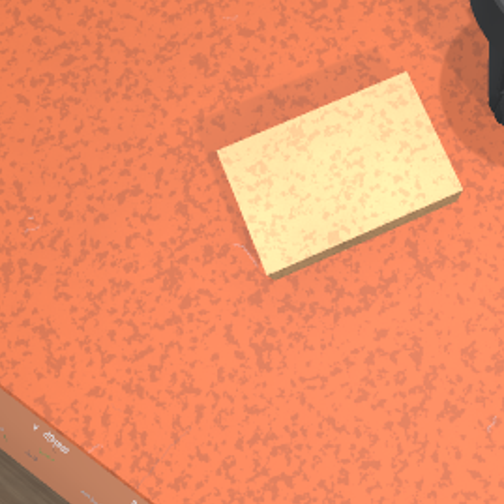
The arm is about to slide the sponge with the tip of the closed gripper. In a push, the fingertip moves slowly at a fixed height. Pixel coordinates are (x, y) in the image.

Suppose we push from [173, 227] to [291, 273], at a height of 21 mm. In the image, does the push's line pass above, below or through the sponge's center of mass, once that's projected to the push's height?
Below it

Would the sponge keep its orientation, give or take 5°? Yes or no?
No
